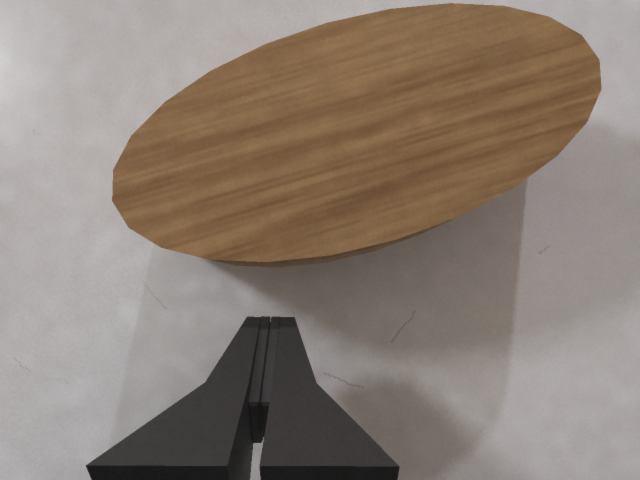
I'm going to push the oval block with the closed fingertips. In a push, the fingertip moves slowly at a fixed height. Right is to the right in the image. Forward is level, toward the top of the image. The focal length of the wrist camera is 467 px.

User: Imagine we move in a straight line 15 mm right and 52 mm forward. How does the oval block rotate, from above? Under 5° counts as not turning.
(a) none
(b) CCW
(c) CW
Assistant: c

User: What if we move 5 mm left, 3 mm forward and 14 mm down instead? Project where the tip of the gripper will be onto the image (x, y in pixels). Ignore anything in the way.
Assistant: (258, 318)

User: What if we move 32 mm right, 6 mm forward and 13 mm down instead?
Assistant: (394, 304)

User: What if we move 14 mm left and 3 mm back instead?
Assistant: (214, 345)
